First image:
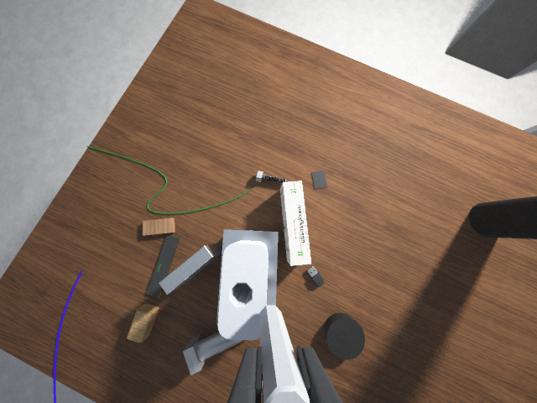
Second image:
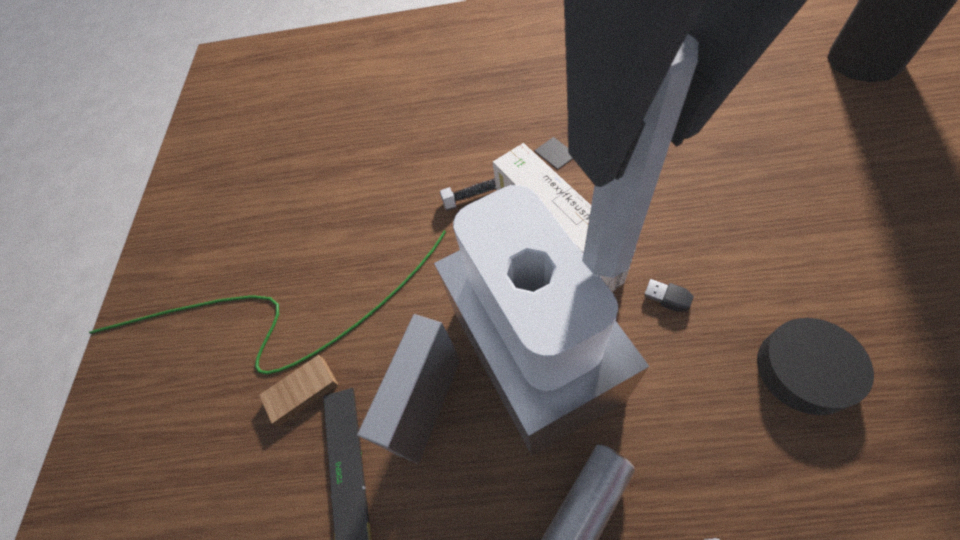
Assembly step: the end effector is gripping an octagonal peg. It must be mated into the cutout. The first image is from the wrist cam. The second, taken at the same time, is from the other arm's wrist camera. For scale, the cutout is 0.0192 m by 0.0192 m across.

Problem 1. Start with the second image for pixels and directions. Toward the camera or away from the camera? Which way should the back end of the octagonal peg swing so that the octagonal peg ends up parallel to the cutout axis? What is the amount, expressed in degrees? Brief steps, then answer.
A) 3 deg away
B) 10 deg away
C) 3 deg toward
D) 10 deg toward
If it were straight, the octagonal peg would be seen about 31° from end-on
It's seen about 34° from end-on
Its back end leans 34 - 31 = 3° away from the camera, so its leading end points toward the camera
Answer: C
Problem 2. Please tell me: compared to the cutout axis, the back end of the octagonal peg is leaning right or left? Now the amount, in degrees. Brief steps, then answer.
Leading end at (605, 258)
50 mm back along its center line: (626, 173)
If it were straight, that would be at (623, 179)
The difference has a component of 2.8 px right
At about 3.25 px/mm, that's 2.8 / 3.25 = 0.9 mm
Its back end leans asin(0.9 / 50) = 1° that way, so its leading end points left
Answer: right, 1 deg
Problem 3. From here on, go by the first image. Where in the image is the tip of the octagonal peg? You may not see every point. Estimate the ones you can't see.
(270, 316)
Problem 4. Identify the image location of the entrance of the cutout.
(241, 294)
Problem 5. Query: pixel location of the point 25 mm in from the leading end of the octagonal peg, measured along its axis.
(272, 329)
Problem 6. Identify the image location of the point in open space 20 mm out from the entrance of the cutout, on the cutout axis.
(238, 302)
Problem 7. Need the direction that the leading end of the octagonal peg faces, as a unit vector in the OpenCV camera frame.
[-0.06, 0.18, 0.98]
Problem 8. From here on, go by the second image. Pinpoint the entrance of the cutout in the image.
(530, 269)
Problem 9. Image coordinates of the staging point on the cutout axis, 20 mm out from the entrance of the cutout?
(528, 245)
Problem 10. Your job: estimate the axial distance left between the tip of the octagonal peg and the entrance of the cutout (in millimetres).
6.7 mm
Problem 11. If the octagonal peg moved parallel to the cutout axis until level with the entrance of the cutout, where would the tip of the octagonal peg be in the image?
(603, 266)
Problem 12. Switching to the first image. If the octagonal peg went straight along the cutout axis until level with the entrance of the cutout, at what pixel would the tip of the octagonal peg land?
(270, 312)
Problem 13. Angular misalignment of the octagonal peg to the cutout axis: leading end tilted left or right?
left
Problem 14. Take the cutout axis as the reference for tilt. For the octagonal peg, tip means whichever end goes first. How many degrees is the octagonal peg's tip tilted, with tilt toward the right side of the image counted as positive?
-2°
